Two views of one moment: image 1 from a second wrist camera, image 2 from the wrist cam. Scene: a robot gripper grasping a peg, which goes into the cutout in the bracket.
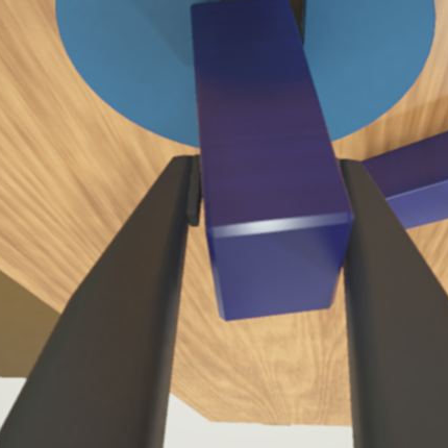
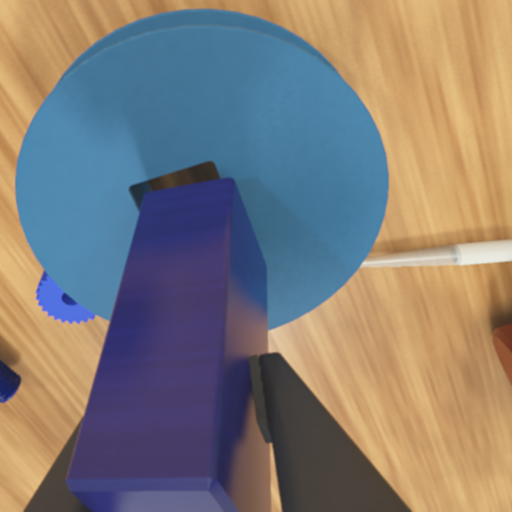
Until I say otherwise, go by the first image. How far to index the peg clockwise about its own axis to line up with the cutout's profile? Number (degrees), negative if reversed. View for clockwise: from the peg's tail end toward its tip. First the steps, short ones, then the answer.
Across its tip, its midline runs from [200, 58] to [281, 50]
Matched to the cutout, that would run from [200, 58] to [281, 49]
So it's rolled about 1° clockwise
So: -1

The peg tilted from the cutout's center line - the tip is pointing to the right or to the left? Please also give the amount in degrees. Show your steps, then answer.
Tip at [241, 54]
50 mm back along its center line: [266, 204]
If it were straight, that would be at [229, 221]
The difference has a component of 35.9 px to the right
At about 4.75 px/mm, that's 35.9 / 4.75 = 7.6 mm
Its tail end leans asin(7.6 / 50) = 9° that way, so its tip points to the left
So: Left, 9°

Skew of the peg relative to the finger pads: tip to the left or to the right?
Left

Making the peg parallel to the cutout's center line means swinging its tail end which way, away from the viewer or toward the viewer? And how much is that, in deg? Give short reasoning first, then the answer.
If it were straight, the peg would be seen about 45° from end-on
It's seen about 38° from end-on
Its tail end leans 45 - 38 = 7° toward the viewer, so its tip points away from the viewer
So: Away, 7°

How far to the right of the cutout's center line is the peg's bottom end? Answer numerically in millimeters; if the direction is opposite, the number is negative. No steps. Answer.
-4.6

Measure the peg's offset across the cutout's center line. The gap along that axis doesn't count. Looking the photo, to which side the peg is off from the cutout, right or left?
Left
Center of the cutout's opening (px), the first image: [259, 44]
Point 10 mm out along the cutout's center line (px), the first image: [257, 71]
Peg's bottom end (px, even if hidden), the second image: [208, 229]
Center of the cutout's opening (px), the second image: [191, 224]
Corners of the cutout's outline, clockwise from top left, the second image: [126, 186], [213, 159], [252, 259], [172, 281]
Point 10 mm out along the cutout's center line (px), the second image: [191, 247]
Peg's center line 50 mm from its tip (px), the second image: [186, 423]
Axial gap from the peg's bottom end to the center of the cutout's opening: 3.9 mm
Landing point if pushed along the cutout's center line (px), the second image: [207, 220]
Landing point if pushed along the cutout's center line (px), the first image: [242, 44]

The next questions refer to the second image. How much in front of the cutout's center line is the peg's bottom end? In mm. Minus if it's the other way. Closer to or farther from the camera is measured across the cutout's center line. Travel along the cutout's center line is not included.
1.1

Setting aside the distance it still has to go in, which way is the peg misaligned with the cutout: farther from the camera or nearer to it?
Nearer
